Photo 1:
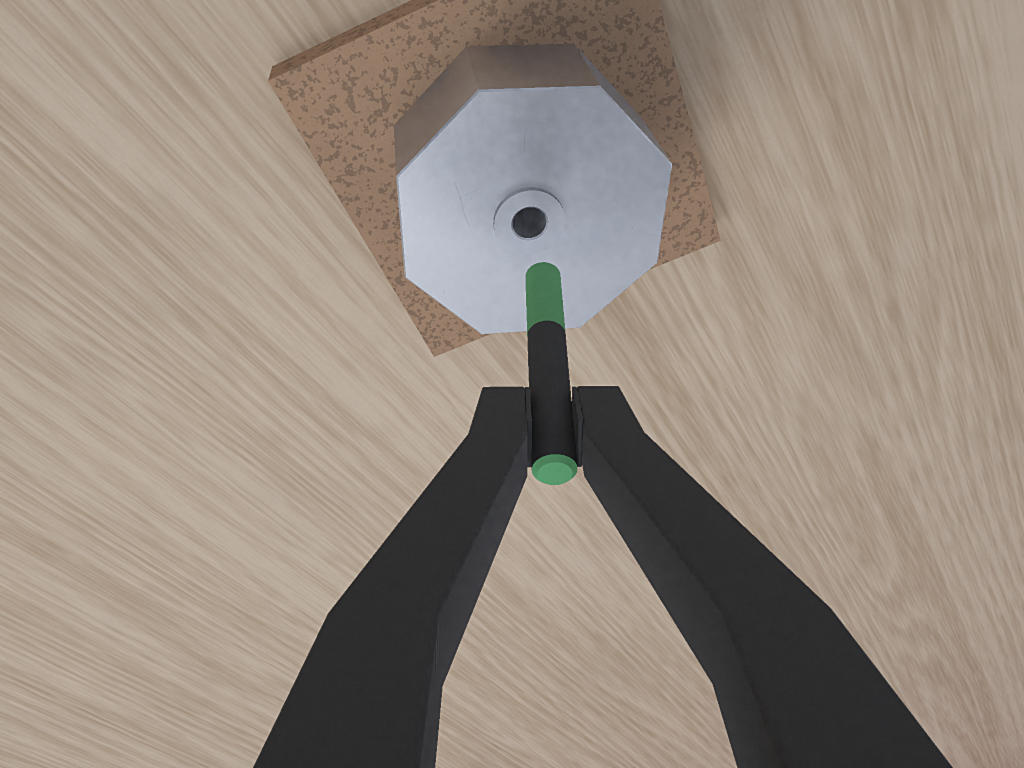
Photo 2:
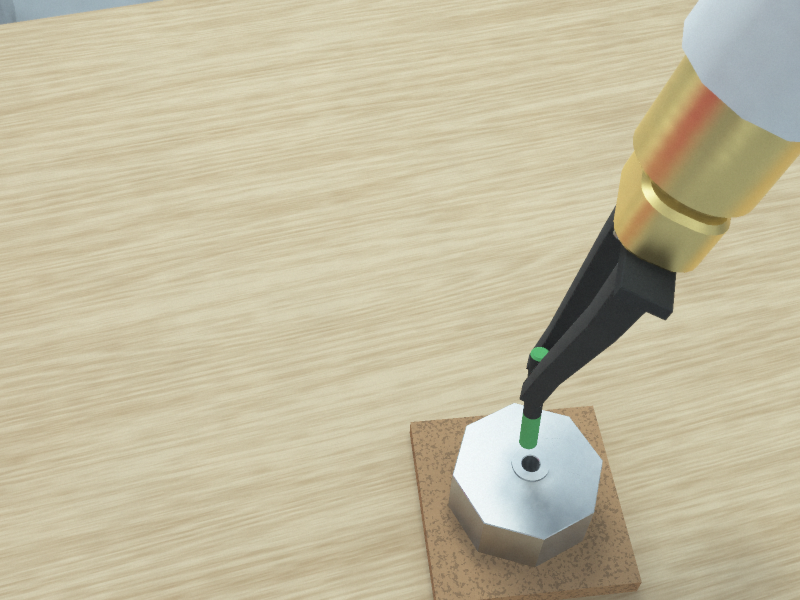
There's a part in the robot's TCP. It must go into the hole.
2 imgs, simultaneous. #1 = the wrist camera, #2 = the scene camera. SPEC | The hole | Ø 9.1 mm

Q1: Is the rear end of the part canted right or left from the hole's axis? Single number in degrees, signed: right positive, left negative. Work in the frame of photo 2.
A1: -4

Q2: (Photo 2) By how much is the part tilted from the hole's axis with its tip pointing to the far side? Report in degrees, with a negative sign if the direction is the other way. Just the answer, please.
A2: -7

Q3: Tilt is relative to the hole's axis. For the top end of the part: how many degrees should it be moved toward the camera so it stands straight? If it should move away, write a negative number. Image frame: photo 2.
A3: +7°

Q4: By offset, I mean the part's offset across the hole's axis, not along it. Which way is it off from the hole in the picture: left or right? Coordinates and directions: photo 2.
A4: Left

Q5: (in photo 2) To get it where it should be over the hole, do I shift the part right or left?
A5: right

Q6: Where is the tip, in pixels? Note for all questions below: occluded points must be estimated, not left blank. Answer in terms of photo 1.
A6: x=542, y=274

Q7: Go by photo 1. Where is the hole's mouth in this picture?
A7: x=529, y=223

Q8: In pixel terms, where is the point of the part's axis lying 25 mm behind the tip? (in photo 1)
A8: x=546, y=338

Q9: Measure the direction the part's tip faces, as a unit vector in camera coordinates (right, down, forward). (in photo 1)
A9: [-0.01, -0.68, 0.73]

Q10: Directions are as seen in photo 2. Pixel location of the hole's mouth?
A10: x=530, y=463

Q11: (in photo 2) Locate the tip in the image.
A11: x=527, y=443

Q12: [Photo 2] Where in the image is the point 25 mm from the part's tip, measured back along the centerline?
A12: x=532, y=410

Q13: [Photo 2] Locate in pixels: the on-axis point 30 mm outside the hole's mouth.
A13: x=539, y=433

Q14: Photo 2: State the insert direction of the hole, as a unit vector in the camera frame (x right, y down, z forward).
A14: [-0.03, 0.61, 0.79]

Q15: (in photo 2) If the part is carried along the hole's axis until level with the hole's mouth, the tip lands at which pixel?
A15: x=523, y=462

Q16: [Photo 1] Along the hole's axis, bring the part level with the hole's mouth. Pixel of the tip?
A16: x=531, y=236
